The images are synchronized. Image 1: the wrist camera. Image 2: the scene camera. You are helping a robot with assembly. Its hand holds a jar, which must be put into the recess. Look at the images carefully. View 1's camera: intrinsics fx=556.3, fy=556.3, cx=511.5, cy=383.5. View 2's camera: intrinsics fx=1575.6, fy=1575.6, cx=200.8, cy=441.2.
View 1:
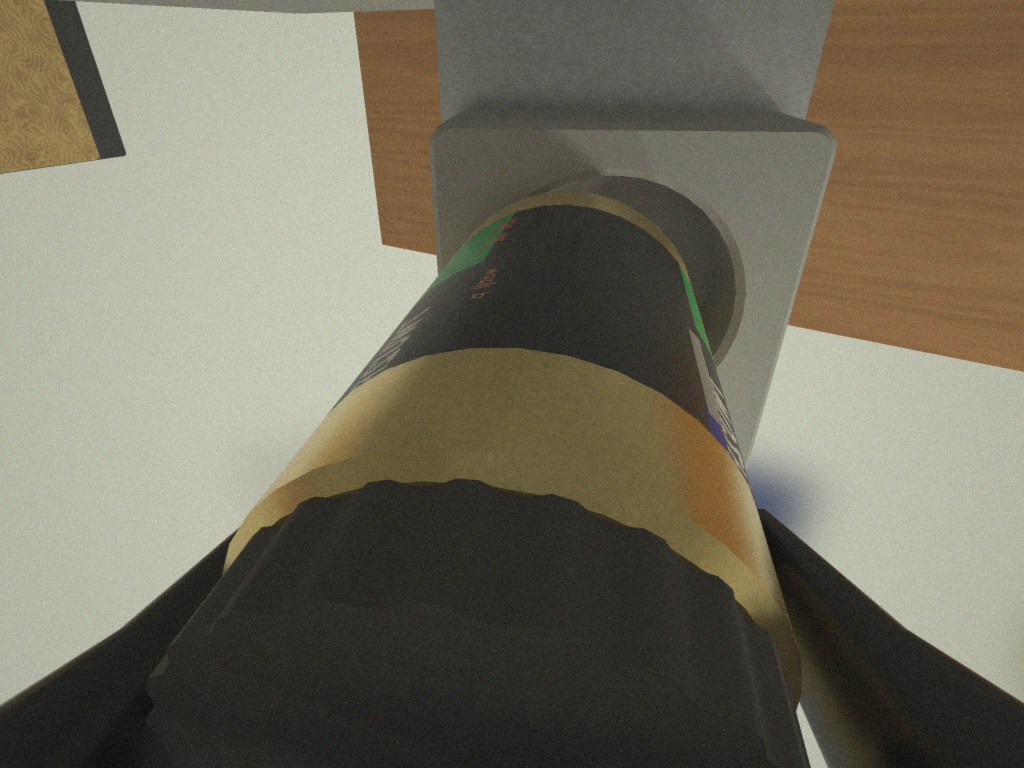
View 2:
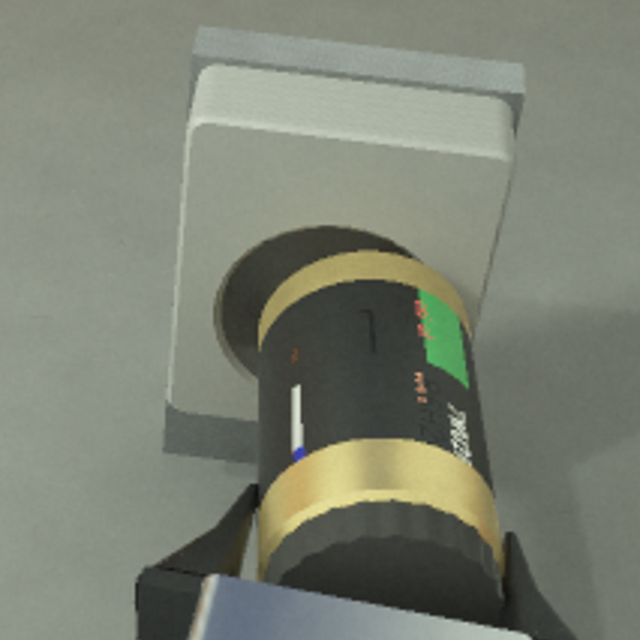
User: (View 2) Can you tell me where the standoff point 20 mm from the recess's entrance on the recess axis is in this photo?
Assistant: (326, 364)
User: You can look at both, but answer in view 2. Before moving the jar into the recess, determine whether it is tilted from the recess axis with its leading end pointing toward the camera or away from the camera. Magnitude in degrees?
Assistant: 0°
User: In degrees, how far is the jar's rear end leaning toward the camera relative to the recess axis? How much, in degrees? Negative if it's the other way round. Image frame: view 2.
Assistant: 0
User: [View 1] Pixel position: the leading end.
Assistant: (566, 314)
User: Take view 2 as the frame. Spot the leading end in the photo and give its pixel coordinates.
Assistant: (362, 332)
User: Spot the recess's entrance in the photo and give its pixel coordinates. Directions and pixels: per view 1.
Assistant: (603, 311)
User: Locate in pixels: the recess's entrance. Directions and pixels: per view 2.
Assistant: (330, 322)
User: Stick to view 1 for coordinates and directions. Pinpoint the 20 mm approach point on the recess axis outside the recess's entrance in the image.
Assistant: (608, 345)
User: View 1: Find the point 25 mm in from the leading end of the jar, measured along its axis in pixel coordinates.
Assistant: (556, 359)
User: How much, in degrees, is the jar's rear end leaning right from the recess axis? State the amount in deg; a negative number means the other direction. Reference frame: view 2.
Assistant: 5
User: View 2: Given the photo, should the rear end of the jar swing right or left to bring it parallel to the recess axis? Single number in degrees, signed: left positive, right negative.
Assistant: 5
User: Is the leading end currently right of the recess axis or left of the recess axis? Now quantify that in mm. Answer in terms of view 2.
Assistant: 10.0 mm right
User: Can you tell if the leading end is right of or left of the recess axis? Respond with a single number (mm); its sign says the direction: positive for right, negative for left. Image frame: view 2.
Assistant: 10.0
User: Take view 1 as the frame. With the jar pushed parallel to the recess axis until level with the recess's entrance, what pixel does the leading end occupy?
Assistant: (566, 310)
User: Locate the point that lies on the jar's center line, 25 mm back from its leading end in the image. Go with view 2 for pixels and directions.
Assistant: (366, 385)
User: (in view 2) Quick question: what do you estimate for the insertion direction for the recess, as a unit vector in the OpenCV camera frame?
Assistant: [0.11, -0.68, 0.73]
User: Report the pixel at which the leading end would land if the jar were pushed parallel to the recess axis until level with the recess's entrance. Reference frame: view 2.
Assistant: (362, 326)
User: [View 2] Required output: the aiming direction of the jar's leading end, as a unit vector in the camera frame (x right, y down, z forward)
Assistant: [0.03, -0.68, 0.73]
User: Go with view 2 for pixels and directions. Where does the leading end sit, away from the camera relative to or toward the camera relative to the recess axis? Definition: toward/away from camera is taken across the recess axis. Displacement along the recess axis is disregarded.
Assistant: Away
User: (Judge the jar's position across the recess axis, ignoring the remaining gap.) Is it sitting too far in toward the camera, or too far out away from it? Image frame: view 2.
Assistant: Too far out away from it
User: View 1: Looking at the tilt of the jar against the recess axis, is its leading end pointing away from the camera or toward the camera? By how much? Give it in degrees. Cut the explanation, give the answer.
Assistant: 1° away
